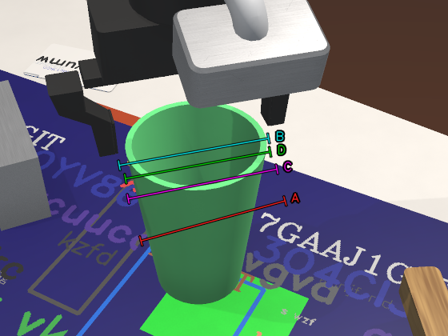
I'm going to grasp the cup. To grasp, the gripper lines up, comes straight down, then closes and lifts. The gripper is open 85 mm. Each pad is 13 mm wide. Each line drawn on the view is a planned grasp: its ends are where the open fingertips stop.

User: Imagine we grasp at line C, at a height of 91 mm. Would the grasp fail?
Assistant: No
